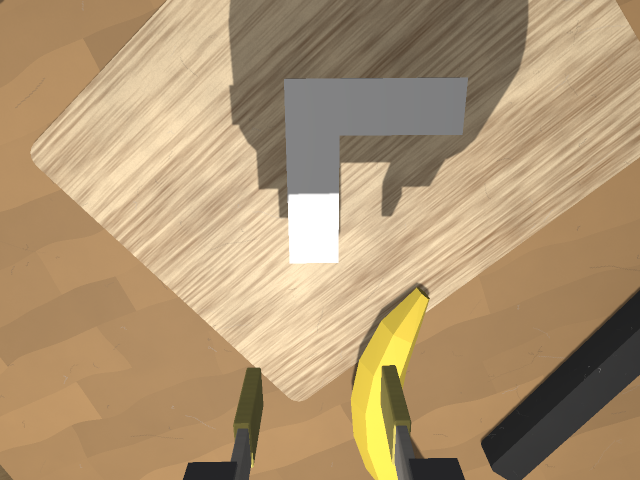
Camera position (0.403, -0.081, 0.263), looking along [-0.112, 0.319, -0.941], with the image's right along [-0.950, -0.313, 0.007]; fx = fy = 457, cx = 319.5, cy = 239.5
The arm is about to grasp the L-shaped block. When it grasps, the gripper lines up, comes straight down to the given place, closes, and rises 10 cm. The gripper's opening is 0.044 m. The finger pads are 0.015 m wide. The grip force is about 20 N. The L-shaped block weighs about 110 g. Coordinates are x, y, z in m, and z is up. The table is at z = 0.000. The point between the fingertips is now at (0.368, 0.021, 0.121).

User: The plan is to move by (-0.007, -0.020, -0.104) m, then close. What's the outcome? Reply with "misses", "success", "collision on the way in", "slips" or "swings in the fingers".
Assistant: collision on the way in

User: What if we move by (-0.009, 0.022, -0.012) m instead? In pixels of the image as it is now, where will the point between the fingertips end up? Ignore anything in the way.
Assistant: (325, 415)
